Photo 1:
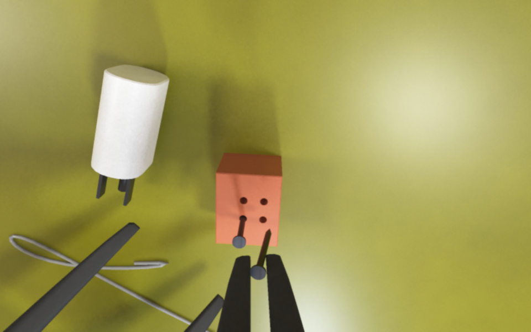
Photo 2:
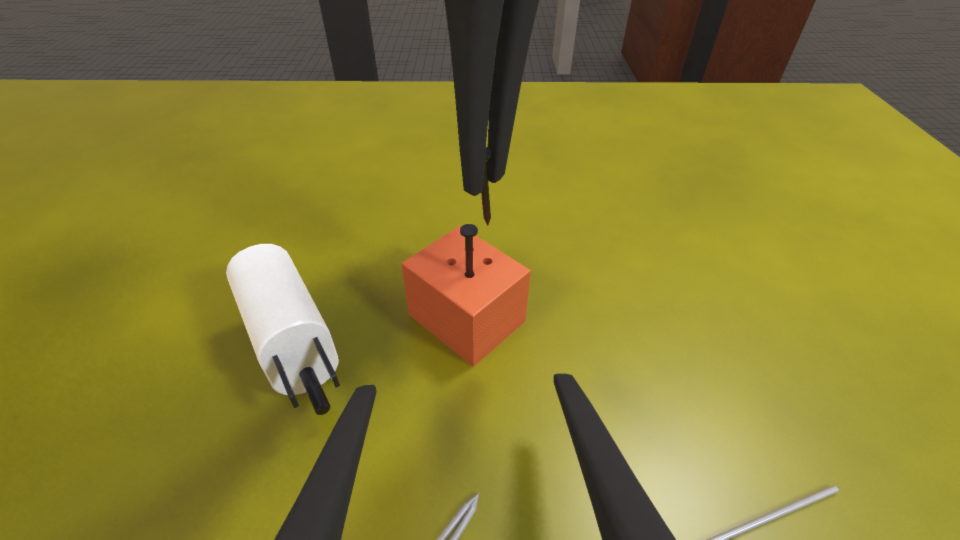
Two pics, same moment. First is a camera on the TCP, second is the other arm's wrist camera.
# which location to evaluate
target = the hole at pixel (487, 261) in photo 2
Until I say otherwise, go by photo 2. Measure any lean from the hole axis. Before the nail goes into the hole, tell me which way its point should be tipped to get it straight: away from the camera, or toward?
Toward
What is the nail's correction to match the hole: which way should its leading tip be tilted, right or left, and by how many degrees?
Left, 4.2 degrees
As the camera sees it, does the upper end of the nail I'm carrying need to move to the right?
Yes
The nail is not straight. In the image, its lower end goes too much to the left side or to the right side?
right
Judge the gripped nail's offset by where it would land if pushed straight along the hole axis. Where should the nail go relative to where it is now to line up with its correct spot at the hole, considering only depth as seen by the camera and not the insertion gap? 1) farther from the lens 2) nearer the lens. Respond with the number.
2
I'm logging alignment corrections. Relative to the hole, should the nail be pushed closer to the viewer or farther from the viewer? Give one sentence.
It should be pushed closer to the viewer.
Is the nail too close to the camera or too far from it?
Too far
